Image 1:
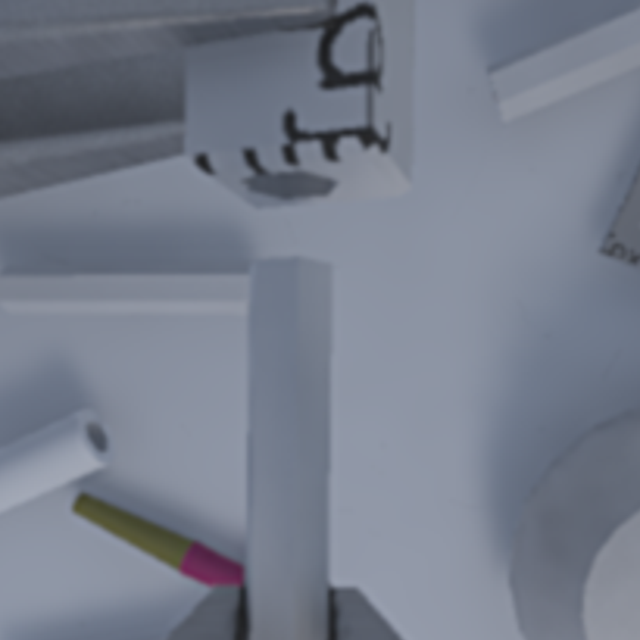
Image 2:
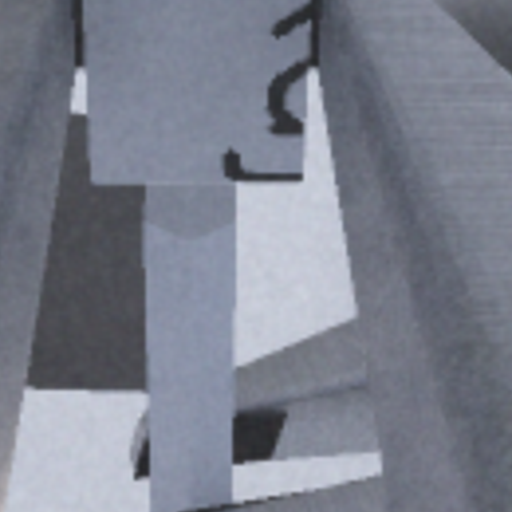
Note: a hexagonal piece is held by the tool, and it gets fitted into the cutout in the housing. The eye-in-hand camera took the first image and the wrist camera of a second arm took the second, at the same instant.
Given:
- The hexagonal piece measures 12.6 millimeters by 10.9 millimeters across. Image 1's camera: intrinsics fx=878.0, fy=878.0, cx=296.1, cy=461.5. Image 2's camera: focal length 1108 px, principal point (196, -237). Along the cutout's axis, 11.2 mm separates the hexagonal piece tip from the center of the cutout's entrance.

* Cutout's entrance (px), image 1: (291, 185)
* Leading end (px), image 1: (290, 266)
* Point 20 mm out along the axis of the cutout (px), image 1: (289, 327)
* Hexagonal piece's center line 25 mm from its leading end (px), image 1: (288, 442)
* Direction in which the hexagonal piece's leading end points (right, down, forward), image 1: [0.01, -1.00, -0.01]
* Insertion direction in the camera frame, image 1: [0.01, -1.00, -0.01]
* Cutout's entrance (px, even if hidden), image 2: (194, 124)
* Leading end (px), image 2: (190, 200)
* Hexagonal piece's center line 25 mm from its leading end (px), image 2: (190, 352)
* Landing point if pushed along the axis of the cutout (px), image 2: (190, 125)
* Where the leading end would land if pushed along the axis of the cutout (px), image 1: (291, 186)
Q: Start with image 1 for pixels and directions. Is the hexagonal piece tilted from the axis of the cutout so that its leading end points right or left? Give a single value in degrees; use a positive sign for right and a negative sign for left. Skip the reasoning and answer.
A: 0
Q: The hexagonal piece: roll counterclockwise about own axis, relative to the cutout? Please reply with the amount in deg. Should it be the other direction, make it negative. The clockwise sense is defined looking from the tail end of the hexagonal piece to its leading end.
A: 0
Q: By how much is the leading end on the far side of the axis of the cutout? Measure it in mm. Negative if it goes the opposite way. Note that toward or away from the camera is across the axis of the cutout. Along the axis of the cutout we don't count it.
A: 0.6
